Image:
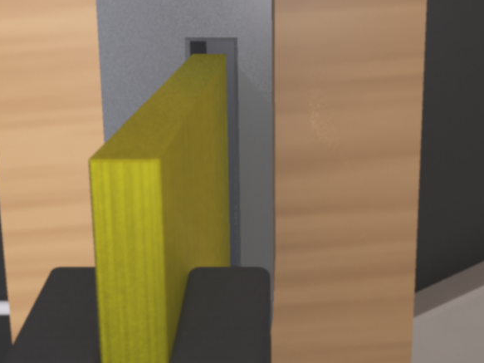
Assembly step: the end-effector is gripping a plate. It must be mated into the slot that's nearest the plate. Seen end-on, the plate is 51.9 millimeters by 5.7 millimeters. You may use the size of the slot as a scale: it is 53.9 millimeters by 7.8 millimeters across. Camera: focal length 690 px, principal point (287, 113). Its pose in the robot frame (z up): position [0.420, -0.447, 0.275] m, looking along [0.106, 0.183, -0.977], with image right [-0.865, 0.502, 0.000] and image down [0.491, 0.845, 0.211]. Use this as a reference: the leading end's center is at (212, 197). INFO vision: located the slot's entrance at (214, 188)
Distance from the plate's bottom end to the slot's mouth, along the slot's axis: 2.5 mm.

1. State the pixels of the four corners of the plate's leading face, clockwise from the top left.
(192, 54), (226, 53), (231, 328), (200, 328)

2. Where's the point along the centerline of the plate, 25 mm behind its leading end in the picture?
(195, 255)

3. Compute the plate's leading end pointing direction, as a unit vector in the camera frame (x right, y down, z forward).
[0.00, -0.22, 0.98]

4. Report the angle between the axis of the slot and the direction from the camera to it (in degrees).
19

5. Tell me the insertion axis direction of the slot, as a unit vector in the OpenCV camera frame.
[0.00, -0.21, 0.98]

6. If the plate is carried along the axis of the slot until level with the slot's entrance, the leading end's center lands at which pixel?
(214, 193)

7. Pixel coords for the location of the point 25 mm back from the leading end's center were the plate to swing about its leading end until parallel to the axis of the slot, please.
(194, 254)

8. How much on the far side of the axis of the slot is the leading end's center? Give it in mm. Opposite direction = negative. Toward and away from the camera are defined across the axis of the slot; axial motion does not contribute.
1

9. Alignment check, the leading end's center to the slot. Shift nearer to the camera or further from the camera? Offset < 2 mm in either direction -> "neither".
neither

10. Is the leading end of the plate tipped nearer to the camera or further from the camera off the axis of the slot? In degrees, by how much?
0 degrees

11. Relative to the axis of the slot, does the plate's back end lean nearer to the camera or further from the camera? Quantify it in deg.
0 degrees

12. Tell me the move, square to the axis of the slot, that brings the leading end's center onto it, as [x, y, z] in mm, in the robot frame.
[-0.5, -0.7, 0.0]

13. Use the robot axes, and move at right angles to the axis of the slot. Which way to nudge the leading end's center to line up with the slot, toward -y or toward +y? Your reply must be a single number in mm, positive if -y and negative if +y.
1

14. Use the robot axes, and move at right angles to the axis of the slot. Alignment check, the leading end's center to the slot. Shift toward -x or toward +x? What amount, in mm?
0 mm

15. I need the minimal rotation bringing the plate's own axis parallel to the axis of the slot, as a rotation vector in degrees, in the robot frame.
[0, 0, 0]

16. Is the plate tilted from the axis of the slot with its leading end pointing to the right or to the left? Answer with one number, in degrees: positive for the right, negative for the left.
0

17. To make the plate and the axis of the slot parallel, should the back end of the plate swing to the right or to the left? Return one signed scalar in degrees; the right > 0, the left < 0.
0

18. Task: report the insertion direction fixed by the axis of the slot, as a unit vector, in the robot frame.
[0.00, 0.00, -1.00]
